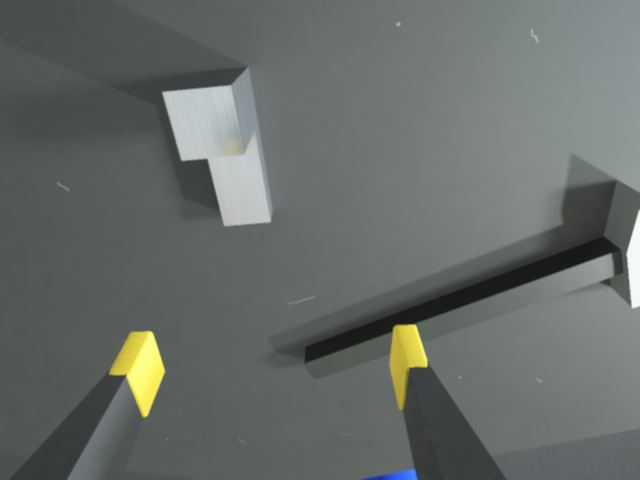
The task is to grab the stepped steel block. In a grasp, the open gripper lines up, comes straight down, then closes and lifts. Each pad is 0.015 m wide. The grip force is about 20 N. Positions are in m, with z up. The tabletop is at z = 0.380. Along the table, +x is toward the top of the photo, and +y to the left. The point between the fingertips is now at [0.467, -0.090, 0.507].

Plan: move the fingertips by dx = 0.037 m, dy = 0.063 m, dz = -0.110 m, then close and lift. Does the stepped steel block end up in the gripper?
No

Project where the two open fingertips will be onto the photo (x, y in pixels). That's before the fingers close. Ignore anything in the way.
[88, 134] and [234, 131]

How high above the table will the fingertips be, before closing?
0.017 m
